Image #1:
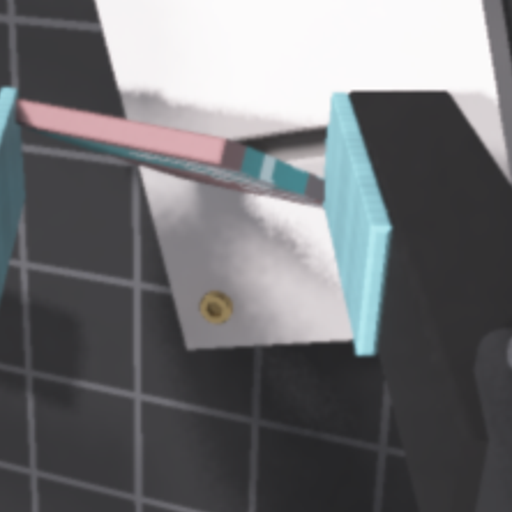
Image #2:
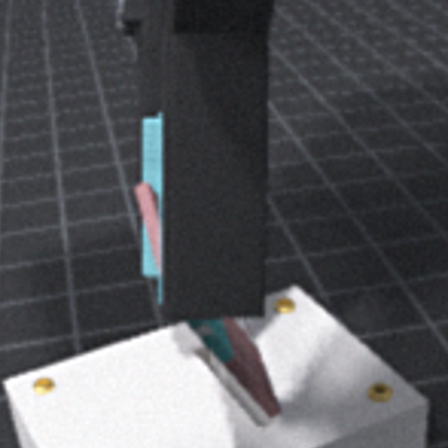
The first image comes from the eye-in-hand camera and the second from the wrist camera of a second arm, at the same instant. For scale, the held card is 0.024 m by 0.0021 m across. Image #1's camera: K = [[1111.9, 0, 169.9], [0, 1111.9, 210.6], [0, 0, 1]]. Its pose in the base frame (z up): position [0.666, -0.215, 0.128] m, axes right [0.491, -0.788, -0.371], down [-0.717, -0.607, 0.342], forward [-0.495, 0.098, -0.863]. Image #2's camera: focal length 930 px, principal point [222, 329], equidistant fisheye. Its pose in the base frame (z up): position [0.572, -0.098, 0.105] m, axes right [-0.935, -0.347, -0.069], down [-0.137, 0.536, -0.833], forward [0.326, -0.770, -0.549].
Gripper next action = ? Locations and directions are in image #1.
Swing the held card's back end 13° right and 26° toward the bottom of the picture, pivoting on its leading end. Twist it 17° counterclockwise, as seen from its back end. Move the held card 0.0024 m right and 0.0036 m toward the top of the picture. Then guide it straight in.
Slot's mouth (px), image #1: [310, 145]
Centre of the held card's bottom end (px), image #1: [273, 188]
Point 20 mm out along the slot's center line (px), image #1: [254, 206]
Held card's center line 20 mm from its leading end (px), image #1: [176, 154]
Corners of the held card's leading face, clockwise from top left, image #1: [184, 160], [378, 200], [373, 220], [179, 178]
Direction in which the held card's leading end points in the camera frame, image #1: [0.53, 0.14, 0.84]
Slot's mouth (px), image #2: [233, 381]
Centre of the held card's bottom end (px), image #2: [256, 358]
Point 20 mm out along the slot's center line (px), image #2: [225, 275]
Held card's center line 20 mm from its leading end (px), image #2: [197, 287]
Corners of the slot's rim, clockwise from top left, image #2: [192, 347], [208, 342], [279, 419], [261, 426]
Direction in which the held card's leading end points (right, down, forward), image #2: [0.45, 0.53, 0.72]
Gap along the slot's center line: 0.0055 m
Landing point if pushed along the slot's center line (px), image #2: [258, 386]
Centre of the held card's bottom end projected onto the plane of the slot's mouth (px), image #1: [287, 172]
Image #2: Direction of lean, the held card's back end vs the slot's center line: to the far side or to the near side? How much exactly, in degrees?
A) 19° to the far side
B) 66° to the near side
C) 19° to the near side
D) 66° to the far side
C
